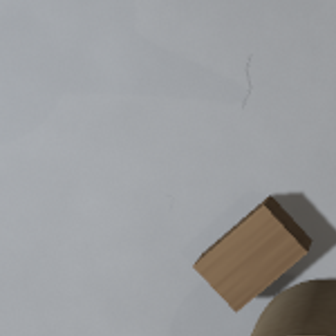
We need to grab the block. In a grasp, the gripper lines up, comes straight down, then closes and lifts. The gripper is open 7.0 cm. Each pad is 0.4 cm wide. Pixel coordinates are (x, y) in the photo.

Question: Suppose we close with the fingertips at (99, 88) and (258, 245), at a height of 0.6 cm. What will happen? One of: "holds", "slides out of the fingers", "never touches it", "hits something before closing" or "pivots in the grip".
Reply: hits something before closing
